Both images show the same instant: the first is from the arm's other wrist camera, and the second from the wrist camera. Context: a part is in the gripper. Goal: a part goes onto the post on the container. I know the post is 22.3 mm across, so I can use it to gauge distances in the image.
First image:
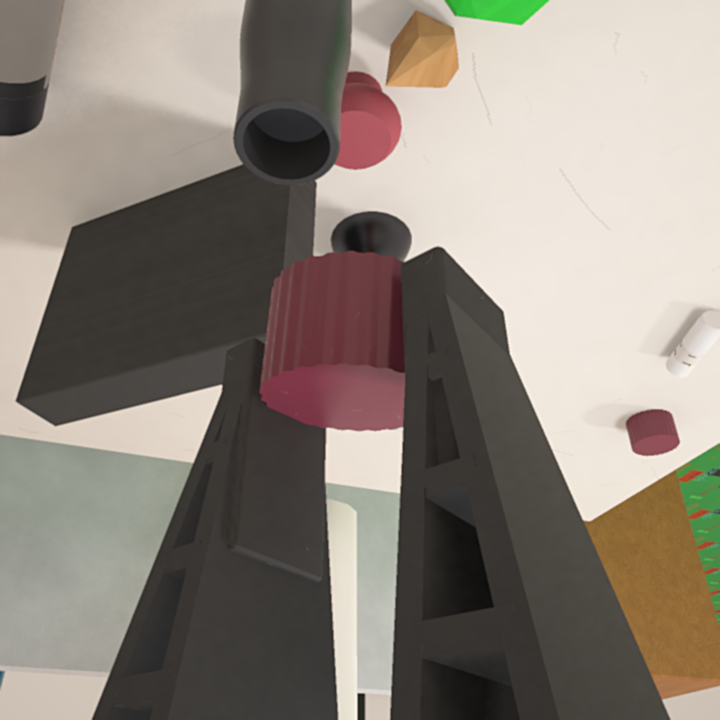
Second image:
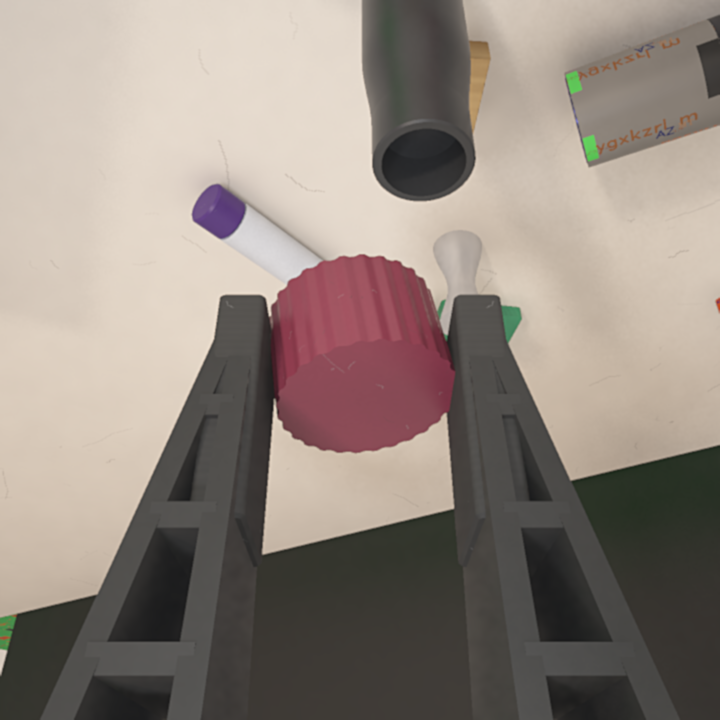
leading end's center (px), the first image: [358, 299]
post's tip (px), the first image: [286, 145]
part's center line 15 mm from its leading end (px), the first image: [353, 382]
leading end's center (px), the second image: [351, 318]
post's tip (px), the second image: [423, 164]
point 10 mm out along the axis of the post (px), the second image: [426, 196]
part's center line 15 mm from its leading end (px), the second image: [364, 385]
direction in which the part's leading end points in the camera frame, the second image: [-0.15, -0.75, 0.64]
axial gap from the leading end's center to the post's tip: 45.7 mm
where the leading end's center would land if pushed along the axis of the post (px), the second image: [353, 145]
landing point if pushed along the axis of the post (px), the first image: [358, 124]
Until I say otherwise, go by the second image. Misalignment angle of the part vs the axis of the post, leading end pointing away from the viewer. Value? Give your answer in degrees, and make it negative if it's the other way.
6
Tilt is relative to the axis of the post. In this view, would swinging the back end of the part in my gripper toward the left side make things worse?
No
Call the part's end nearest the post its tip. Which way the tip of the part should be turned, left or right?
It should be turned to the right.
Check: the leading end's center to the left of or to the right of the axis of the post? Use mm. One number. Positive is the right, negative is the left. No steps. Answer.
-14.8
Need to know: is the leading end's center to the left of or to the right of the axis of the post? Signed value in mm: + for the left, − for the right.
14.8
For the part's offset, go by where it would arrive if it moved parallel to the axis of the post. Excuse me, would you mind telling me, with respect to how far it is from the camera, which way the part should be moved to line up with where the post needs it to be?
Farther from the camera
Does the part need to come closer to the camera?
No.
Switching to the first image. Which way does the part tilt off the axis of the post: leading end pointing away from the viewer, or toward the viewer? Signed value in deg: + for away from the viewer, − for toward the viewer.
-10
